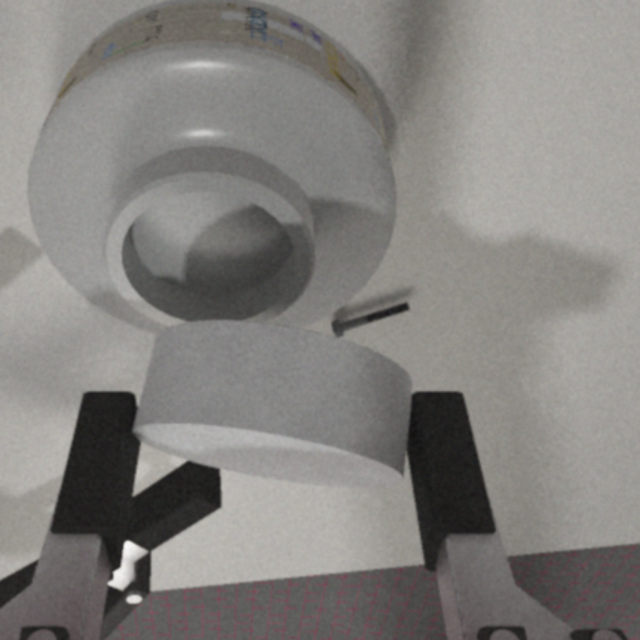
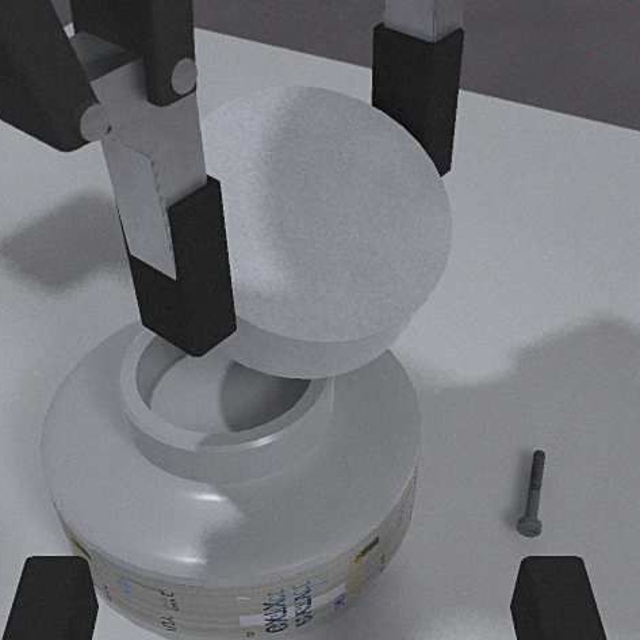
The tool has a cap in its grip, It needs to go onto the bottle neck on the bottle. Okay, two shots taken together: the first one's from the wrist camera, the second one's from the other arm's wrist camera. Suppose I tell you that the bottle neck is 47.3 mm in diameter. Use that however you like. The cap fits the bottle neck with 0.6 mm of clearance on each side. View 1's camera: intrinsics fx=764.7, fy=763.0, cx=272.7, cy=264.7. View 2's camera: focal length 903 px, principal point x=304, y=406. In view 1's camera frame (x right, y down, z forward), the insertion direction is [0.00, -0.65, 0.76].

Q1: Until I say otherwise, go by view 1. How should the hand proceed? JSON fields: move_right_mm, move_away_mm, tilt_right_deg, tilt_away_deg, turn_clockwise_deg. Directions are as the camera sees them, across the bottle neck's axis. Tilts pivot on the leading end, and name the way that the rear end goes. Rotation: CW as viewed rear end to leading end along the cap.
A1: {"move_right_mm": -16.5, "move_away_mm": -6.7, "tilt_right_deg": 8, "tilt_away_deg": -26, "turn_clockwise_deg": 0}
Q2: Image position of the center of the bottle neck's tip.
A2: x=209, y=263
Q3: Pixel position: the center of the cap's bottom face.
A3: x=282, y=366
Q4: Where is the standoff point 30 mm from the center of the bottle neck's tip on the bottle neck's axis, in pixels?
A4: x=199, y=364
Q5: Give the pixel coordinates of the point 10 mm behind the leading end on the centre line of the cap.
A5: x=274, y=414
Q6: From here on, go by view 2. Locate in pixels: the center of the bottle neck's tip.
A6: x=224, y=366
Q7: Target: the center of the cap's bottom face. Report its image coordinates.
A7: x=295, y=256
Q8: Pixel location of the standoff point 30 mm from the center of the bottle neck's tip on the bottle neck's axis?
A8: x=210, y=255
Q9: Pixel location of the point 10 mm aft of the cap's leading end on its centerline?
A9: x=305, y=232
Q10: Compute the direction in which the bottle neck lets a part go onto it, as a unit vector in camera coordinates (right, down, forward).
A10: [0.03, 0.69, 0.73]
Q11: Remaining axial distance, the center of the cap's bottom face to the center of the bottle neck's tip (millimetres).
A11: 23.9 mm
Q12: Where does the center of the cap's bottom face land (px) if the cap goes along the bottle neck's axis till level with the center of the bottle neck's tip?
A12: x=299, y=343
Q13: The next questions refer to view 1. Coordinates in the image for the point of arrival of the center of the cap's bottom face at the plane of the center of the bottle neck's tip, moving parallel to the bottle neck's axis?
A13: x=281, y=288
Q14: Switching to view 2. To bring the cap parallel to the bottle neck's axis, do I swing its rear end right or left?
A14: left
